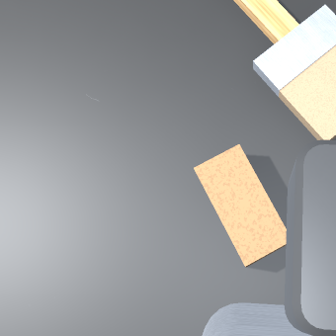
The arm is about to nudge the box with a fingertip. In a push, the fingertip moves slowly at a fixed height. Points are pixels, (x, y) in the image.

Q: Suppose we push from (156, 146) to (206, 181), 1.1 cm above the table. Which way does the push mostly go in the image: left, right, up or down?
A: right

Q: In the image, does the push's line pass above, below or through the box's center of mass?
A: Through it

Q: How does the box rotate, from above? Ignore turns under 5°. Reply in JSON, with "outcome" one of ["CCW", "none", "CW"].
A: {"outcome": "none"}
